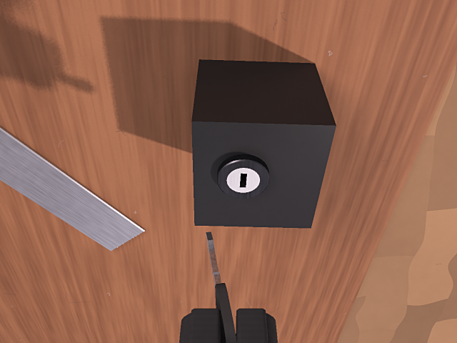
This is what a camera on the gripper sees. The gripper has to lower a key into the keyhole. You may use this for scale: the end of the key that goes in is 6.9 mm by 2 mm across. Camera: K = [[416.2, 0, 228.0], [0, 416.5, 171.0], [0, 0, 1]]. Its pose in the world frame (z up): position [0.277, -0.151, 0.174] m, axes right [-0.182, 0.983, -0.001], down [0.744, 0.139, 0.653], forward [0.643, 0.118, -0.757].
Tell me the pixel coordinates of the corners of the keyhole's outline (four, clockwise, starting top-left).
(240, 173), (247, 173), (245, 187), (239, 187)
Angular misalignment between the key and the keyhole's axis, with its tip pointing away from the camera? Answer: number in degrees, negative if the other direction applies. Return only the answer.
-1
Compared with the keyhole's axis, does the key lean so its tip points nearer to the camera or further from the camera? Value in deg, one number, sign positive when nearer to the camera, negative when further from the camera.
+1
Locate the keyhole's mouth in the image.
(243, 180)
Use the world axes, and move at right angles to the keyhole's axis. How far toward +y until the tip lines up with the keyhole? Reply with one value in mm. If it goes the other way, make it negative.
+10.7
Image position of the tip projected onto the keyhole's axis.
(244, 208)
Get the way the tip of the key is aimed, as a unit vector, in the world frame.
[0.01, -0.18, -0.98]
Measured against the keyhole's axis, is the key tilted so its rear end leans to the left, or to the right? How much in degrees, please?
Right, 10°
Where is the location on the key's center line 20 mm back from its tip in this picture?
(216, 277)
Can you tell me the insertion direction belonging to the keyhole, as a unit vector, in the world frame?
[0.00, 0.00, -1.00]
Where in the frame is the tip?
(208, 233)
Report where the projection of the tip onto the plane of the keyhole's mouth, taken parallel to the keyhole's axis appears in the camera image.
(209, 205)
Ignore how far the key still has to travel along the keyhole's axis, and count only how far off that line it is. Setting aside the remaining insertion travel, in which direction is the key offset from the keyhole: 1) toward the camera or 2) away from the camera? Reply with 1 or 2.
2
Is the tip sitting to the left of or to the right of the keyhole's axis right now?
Left
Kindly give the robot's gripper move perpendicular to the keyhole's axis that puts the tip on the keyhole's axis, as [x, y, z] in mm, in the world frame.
[-16.2, 10.7, 0.0]
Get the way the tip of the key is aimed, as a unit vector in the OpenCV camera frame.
[-0.18, -0.66, 0.73]
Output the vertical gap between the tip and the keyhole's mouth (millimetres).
15.1 mm
